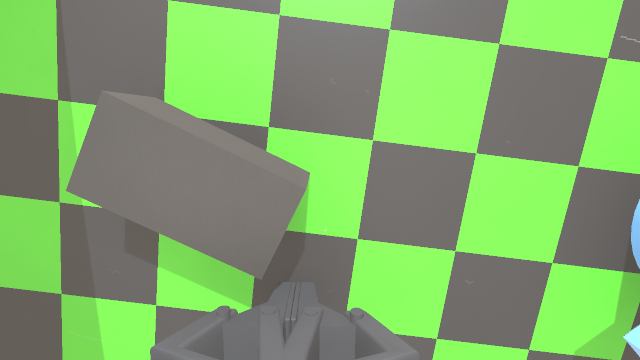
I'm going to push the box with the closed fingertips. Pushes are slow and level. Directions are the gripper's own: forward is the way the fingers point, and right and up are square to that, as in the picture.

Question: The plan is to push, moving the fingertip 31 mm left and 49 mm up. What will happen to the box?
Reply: It slides, and turns counterclockwise by about 15° (seen from above).
